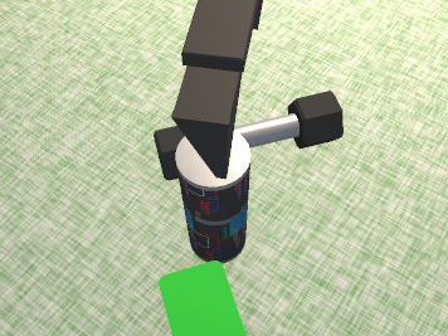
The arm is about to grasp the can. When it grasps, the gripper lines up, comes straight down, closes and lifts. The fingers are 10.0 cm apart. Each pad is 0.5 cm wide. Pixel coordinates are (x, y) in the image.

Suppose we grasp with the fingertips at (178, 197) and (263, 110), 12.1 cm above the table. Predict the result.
It's held firmly, and lifts cleanly.
